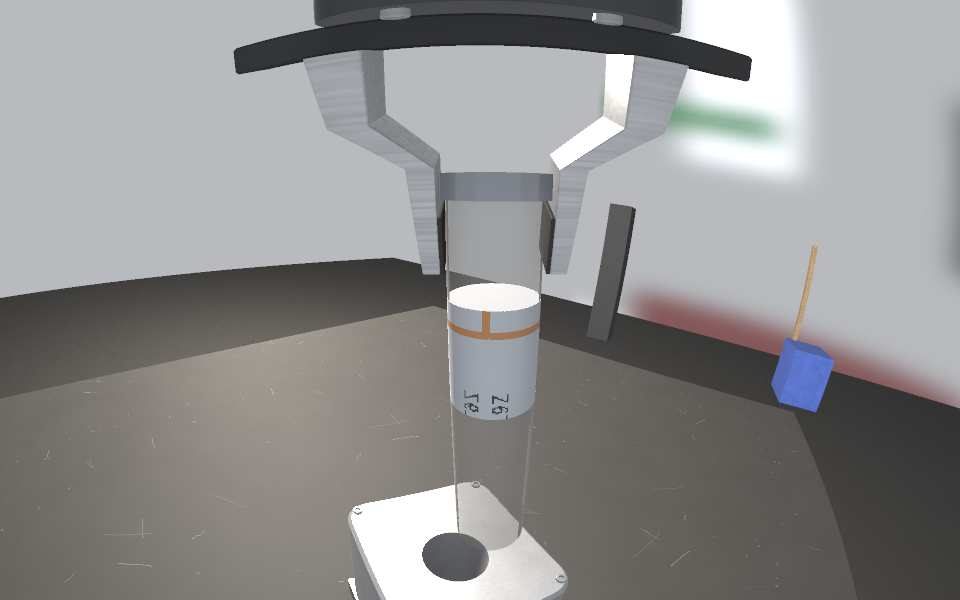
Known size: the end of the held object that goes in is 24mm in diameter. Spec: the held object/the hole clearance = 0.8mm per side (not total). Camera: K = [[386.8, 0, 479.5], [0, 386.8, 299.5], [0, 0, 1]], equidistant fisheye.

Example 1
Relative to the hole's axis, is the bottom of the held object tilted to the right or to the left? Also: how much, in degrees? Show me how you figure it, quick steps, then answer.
Bottom at [489, 526]
50 mm back along its center line: [492, 422]
If it were straight, that would be at [513, 416]
The difference has a component of 19.9 px to the left
At about 3.29 px/mm, that's 19.9 / 3.29 = 6.0 mm
Its top leans asin(6.0 / 50) = 7° that way, so its bottom points to the right
Answer: right, 7°

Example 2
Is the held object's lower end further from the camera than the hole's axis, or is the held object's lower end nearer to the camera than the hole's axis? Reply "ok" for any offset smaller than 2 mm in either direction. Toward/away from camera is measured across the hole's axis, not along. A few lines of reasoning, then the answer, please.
Bottom at [489, 526], hole at [455, 555]
Gap along the axis ≈ 13.7 mm
Pushed straight in, it lands at [484, 549]
Its miss has a component of 11.7 px further from the camera
Scale that way ≈ 1.86 px/mm
Offset = 11.7 / 1.86 = 6.3 mm
Answer: further

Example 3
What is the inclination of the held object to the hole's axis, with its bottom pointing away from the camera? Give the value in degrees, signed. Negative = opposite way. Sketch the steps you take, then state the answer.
If it were straight, the held object would be seen about 44° from end-on
It's seen about 38° from end-on
Its top leans 44 - 38 = 6° nearer to the camera, so its bottom points further from the camera
Answer: 6

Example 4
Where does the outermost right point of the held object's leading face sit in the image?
[518, 529]

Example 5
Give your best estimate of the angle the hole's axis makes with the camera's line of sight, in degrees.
39°

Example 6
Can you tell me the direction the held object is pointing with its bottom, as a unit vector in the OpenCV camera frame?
[0.00, 0.95, 0.31]

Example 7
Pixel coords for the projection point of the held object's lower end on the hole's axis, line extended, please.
[459, 533]
